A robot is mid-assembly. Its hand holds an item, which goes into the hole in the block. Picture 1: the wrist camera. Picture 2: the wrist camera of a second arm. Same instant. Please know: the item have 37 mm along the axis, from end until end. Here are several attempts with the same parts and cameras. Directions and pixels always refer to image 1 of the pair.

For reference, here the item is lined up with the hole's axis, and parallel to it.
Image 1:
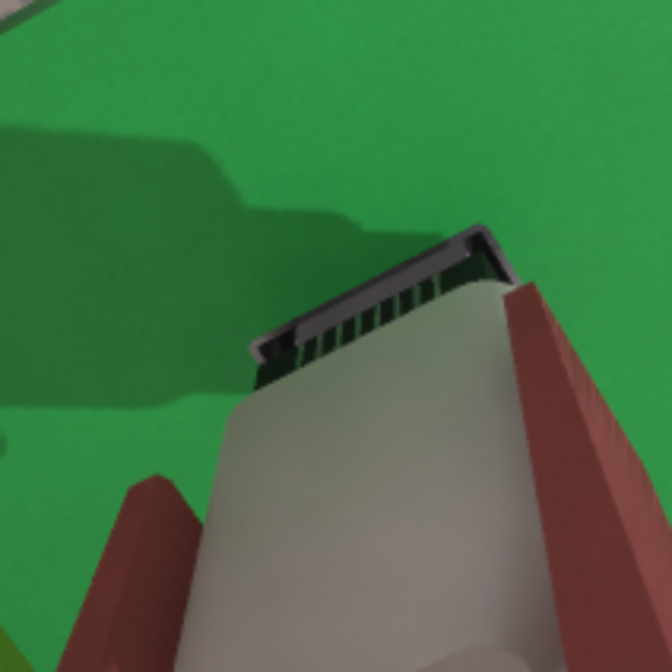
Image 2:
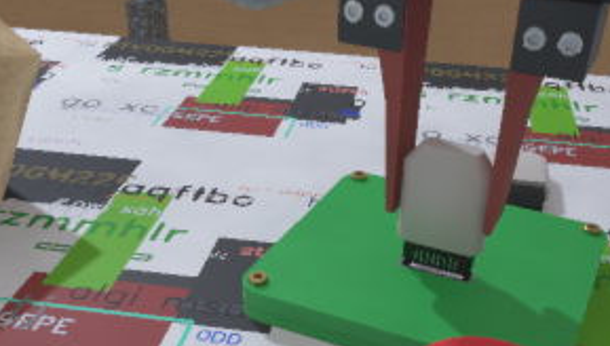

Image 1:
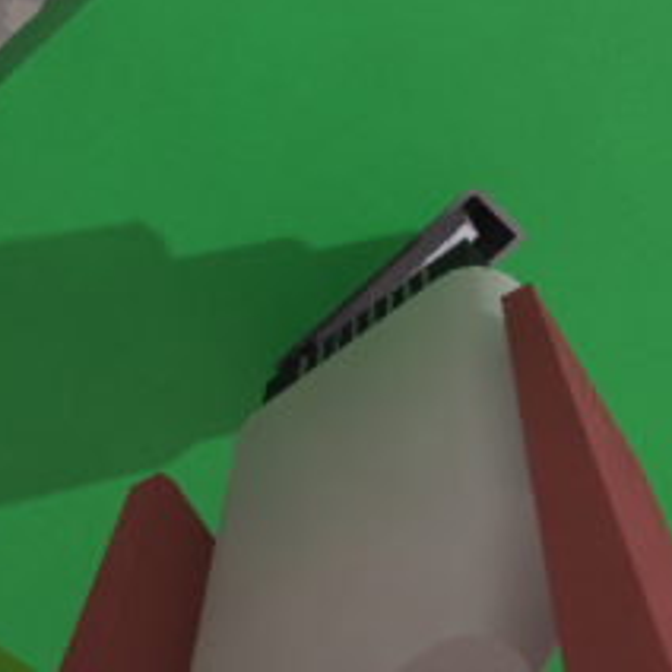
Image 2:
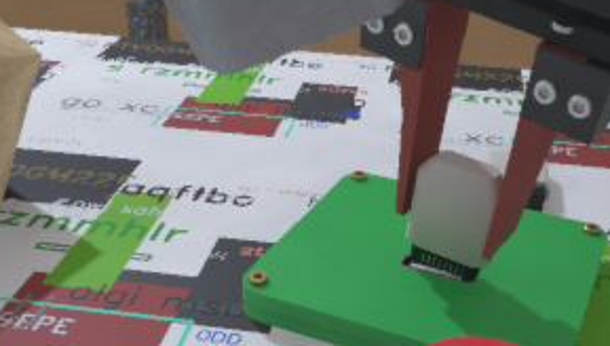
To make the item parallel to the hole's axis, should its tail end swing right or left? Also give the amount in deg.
10° right
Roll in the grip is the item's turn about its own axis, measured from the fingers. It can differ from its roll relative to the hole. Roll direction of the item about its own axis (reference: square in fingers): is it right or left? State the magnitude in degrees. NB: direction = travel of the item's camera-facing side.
9° left
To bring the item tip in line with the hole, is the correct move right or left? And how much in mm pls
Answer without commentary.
2 mm right
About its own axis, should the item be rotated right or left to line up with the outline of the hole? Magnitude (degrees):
3° left
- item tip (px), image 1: [384, 331]
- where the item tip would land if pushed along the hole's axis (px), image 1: [380, 319]
